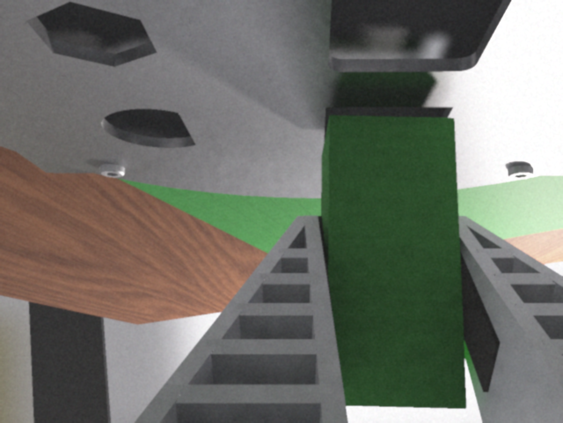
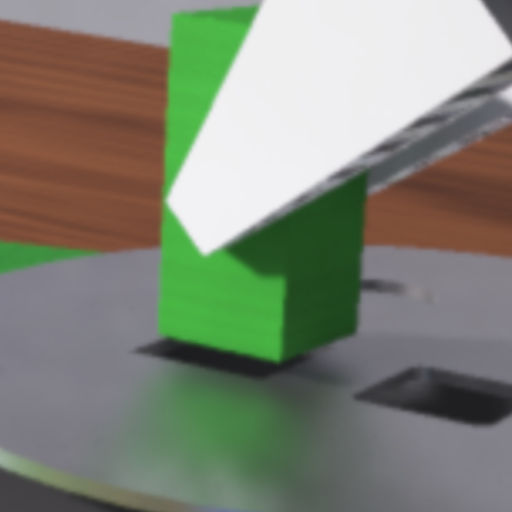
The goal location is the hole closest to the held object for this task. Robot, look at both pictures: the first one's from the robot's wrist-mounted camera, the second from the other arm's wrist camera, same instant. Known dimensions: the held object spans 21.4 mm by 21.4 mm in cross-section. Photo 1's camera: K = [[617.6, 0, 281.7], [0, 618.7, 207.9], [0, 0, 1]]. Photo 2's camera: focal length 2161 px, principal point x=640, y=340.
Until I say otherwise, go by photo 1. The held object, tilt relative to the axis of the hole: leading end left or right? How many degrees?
0°
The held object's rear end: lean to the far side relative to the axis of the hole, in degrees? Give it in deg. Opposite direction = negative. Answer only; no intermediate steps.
0
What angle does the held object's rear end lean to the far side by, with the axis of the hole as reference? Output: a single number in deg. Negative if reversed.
0
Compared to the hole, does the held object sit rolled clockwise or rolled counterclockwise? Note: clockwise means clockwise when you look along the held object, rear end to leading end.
Clockwise
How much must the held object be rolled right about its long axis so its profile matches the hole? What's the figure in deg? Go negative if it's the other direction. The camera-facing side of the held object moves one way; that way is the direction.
-3
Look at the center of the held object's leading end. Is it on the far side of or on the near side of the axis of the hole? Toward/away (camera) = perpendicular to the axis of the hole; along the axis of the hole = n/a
Near side
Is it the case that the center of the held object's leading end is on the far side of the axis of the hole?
No
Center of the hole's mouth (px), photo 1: x=382, y=130
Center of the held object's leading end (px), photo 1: x=382, y=137
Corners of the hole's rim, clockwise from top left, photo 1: x=325, y=107, x=453, y=107, x=430, y=149, x=323, y=149
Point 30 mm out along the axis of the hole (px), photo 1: x=385, y=284
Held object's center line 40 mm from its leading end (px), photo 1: x=385, y=356
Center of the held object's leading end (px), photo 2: x=259, y=334
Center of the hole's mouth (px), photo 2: x=235, y=349
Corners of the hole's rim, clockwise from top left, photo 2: x=129, y=351, x=211, y=321, x=336, y=347, x=261, y=379
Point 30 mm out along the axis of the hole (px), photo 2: x=245, y=154
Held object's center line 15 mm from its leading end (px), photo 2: x=264, y=237
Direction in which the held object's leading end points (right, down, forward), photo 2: [-0.10, 0.96, 0.25]
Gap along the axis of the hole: 3 mm
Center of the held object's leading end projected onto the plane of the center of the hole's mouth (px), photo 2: x=258, y=353
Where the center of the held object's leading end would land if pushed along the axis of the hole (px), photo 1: x=381, y=123
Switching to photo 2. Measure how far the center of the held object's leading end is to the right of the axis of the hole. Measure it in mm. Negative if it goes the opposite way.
3
